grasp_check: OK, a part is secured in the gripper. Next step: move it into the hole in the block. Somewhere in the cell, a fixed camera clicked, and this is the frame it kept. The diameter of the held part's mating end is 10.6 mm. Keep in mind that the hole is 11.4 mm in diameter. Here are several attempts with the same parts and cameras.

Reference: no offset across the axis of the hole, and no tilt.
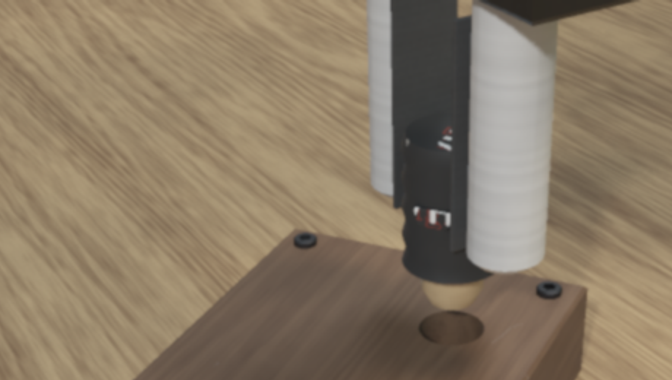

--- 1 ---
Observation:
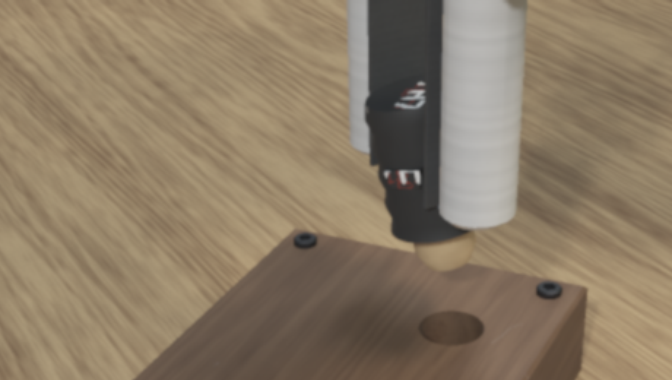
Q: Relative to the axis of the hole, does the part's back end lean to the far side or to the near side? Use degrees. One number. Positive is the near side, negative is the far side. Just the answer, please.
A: -3
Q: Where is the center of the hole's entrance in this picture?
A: (451, 327)
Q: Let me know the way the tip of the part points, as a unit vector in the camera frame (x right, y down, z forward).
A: [0.25, 0.85, 0.47]

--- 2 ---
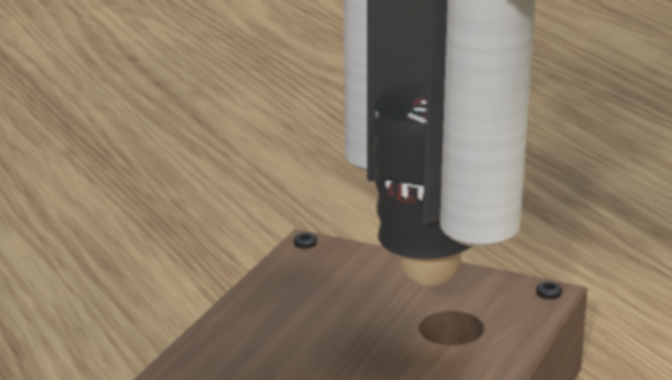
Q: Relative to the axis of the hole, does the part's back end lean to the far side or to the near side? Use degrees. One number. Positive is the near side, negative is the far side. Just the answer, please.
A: 1
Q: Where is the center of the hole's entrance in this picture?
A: (451, 327)
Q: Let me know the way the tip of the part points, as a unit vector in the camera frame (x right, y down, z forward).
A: [0.09, 0.83, 0.55]
